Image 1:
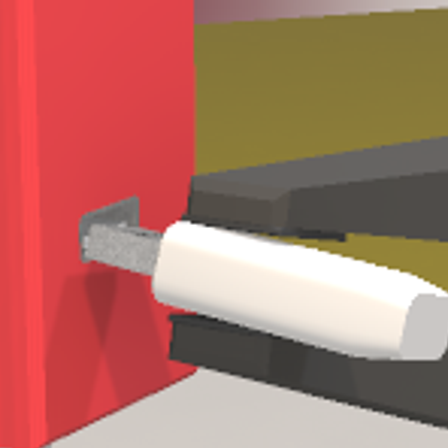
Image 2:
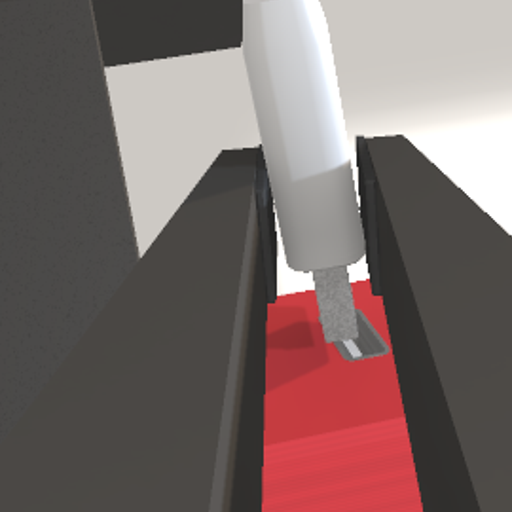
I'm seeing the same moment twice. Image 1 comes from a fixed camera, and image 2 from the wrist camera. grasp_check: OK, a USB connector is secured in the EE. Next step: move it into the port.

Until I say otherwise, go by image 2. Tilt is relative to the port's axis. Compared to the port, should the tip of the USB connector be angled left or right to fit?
Left.

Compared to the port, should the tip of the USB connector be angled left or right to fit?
Left.

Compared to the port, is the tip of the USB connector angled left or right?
Right.

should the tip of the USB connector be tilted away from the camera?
no

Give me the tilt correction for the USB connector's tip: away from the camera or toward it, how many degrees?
Toward the camera, 2°

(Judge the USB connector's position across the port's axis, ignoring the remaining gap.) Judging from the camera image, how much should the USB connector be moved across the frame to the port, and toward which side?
1.6 mm toward the right

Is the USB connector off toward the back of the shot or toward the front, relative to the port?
Toward the back

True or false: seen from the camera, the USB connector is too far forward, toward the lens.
False

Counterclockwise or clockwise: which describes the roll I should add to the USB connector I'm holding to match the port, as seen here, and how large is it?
Counterclockwise, 15°.
